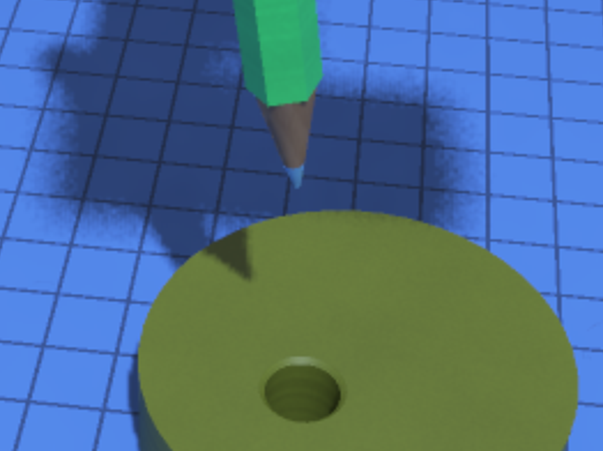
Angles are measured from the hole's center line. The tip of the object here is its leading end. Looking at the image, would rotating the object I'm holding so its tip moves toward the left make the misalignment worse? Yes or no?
No

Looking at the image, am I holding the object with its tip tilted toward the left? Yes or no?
No

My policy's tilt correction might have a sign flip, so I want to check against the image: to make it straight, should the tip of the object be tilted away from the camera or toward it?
The tip should be tilted toward the camera.

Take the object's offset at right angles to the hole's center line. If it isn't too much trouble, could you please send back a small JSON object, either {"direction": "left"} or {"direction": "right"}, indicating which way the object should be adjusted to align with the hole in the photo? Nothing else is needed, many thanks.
{"direction": "right"}
